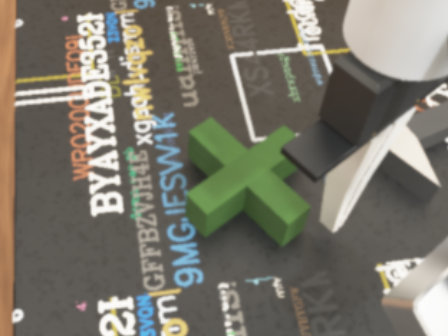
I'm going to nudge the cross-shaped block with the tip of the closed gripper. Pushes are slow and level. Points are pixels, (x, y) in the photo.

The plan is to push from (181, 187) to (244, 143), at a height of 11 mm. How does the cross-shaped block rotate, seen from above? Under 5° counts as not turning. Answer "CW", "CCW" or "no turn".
CW
